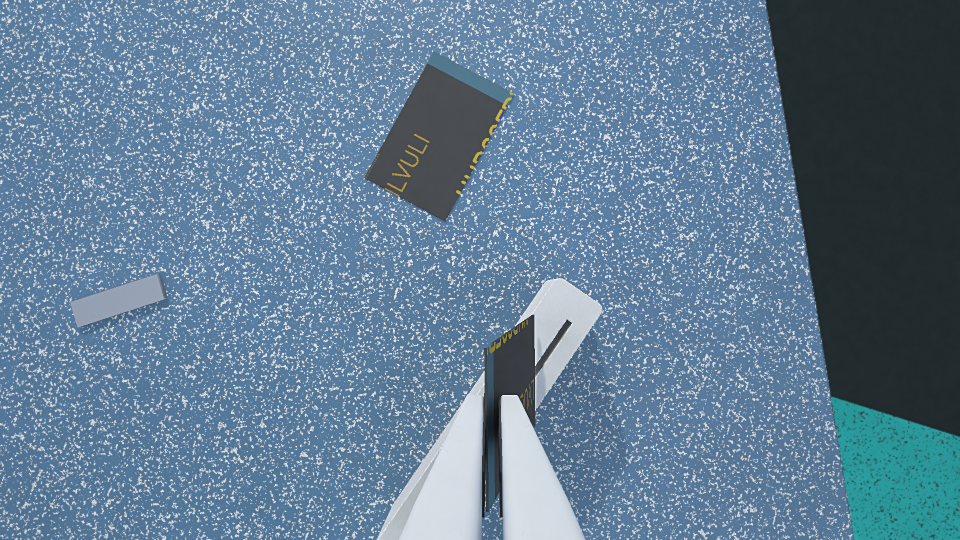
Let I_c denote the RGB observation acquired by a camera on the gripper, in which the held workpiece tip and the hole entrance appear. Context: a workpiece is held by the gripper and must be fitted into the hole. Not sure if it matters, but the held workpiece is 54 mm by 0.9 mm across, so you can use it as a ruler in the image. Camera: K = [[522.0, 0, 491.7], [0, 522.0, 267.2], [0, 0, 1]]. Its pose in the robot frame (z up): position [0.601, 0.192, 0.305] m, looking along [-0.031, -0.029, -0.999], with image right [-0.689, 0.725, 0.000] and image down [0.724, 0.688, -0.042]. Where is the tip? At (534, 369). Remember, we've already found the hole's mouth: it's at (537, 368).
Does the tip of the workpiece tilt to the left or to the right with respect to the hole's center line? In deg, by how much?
right, 15°
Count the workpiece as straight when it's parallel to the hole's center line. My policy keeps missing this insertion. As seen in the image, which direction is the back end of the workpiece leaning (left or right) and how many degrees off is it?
Left, 15 degrees
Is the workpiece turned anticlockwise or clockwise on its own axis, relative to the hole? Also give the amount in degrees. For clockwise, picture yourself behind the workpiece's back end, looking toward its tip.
anticlockwise, 35°
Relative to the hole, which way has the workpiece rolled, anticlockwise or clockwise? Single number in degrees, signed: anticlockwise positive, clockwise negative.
35
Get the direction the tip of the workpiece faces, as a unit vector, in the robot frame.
[-0.24, 0.13, -0.96]
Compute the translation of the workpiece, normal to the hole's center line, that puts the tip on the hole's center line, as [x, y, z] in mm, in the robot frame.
[-1.3, 1.5, 0.0]
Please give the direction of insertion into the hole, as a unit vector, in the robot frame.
[0.00, 0.00, -1.00]
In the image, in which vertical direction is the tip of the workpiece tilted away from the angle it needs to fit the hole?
Up
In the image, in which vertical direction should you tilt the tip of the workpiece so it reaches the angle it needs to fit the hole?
Down
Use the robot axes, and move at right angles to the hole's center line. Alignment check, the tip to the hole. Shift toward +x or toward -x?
-x
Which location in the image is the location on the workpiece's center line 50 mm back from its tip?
(511, 399)
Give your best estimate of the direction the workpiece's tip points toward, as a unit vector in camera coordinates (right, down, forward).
[0.26, -0.04, 0.97]
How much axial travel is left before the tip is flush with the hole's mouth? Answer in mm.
Unclear when looking along the axis: probably 0 to 11 mm. A side view would settle it.
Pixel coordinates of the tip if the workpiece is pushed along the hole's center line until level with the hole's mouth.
(533, 368)
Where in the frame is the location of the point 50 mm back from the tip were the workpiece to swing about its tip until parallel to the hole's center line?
(544, 389)
